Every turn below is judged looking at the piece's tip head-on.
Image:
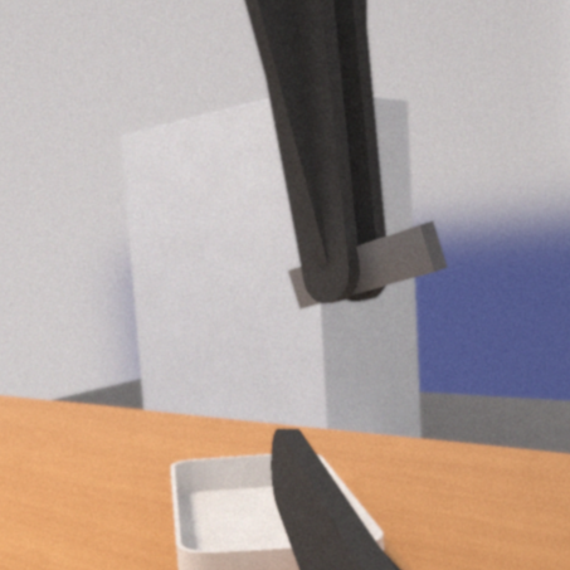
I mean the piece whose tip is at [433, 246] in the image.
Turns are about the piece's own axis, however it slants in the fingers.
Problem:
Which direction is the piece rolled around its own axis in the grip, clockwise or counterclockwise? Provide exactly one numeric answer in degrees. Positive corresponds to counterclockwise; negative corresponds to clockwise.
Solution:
12

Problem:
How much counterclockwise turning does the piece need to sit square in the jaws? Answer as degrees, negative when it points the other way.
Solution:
-12
